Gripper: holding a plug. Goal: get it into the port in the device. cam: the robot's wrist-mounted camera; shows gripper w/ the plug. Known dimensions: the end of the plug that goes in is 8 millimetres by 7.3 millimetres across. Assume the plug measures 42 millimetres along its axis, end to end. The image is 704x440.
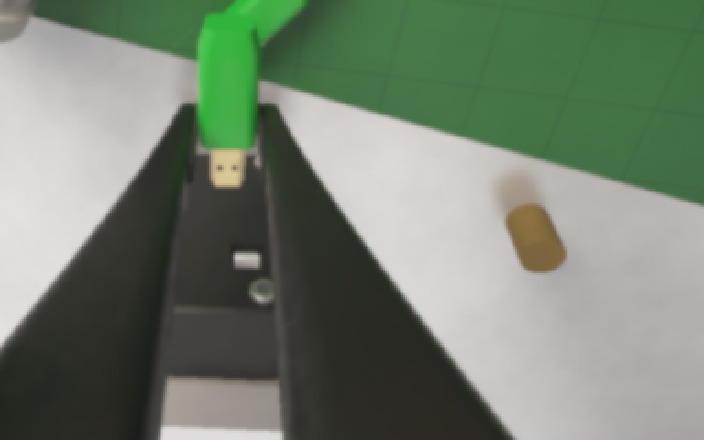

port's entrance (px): (247, 255)
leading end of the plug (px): (227, 177)
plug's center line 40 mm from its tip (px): (229, 31)
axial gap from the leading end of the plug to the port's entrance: 25 mm
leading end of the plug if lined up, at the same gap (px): (247, 178)
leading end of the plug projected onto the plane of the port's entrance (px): (228, 253)
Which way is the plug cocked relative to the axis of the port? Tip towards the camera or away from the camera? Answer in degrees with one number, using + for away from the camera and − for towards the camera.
-1
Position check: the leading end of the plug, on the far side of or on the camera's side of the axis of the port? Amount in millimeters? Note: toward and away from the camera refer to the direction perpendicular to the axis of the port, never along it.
far side, 1 mm
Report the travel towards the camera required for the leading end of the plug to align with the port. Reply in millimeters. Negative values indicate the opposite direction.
1
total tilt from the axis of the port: 2°
